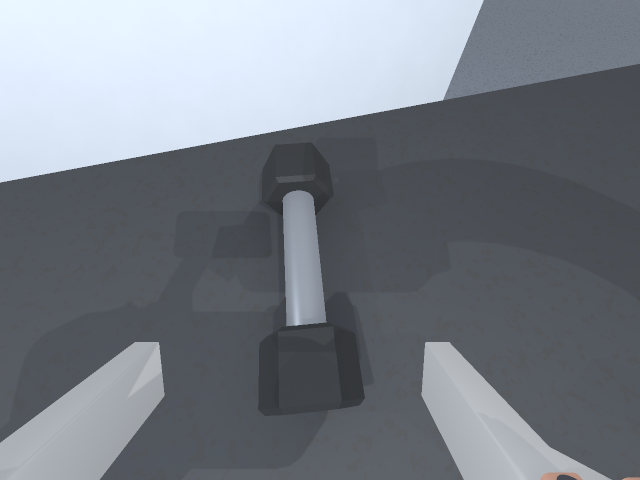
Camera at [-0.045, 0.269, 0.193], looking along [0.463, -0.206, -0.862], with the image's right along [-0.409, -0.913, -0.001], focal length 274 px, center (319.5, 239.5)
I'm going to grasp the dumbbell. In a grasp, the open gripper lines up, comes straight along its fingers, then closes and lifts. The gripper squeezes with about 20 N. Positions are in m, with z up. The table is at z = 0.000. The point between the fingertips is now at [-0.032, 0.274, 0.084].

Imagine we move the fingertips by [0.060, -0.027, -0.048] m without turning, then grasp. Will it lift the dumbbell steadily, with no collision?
No.

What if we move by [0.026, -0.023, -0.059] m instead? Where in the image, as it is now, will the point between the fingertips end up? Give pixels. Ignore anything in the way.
[320, 319]

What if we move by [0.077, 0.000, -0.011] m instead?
[240, 223]
